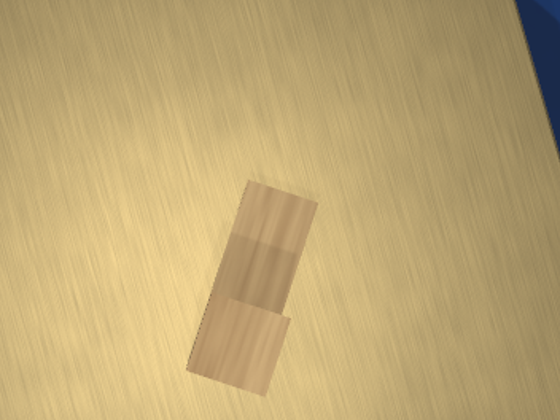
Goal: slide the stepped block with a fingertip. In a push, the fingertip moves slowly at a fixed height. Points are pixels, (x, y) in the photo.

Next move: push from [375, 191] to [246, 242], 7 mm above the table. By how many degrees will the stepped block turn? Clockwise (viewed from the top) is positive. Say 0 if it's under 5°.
-29
